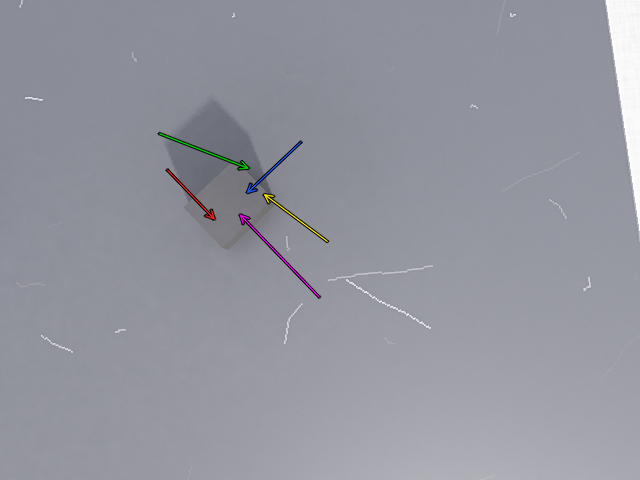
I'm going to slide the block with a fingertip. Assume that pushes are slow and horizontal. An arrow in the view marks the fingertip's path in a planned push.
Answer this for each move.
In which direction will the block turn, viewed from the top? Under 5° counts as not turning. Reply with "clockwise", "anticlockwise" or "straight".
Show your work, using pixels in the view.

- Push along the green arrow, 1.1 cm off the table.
Center of mass: [231, 205]
Path: [159, 133] to [247, 168]
Looking along the push, its line passes 1.7 cm left of the center of mass.
Pushing on the left turns it clockwise.
Answer: clockwise
